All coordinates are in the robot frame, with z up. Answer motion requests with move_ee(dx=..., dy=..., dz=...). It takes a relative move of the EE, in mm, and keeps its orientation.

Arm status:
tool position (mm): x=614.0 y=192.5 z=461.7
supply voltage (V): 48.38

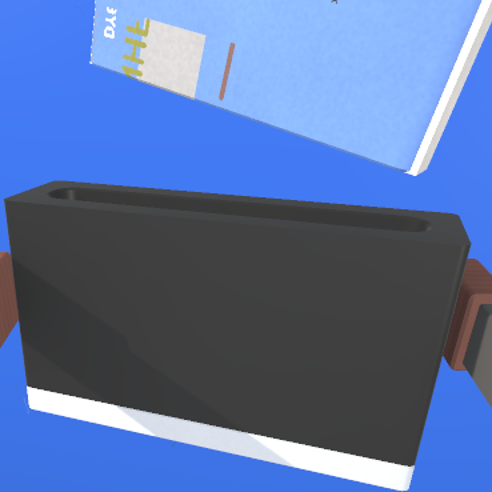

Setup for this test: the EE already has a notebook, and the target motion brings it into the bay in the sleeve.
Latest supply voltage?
48.38 V
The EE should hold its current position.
move_ee(dx=0.0, dy=0.0, dz=0.0)
